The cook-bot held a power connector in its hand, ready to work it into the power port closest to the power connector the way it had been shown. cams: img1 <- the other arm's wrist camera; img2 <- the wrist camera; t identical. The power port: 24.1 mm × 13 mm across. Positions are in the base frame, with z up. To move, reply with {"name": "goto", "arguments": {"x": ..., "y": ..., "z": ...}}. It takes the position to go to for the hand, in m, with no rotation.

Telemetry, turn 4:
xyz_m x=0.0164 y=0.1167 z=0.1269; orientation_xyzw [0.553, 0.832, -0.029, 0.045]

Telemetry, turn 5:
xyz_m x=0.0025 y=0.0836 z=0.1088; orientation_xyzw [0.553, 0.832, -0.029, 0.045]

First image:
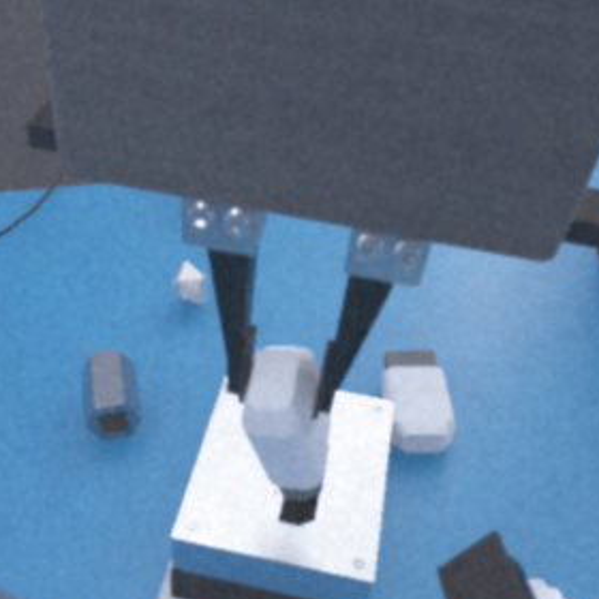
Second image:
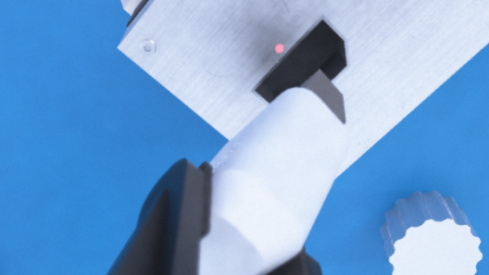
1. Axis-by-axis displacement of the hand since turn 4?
x=-0.0139 y=-0.0331 z=-0.0181
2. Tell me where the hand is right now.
x=0.0025 y=0.0836 z=0.1088
